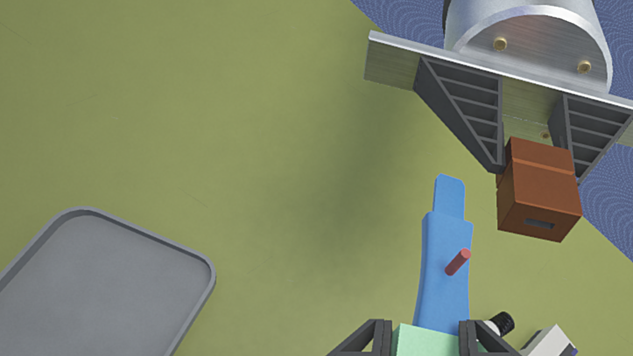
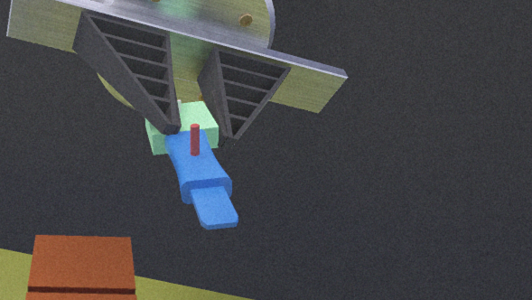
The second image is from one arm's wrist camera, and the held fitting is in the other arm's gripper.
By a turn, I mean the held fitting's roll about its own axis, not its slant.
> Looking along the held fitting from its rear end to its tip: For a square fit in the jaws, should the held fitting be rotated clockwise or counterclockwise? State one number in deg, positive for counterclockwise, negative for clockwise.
22

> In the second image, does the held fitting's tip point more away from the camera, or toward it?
Toward

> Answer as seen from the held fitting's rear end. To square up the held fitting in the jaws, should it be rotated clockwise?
No

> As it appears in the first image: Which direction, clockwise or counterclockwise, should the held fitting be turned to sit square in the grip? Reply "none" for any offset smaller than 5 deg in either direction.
Counterclockwise

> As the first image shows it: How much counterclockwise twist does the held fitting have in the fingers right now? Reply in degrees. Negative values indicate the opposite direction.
-22
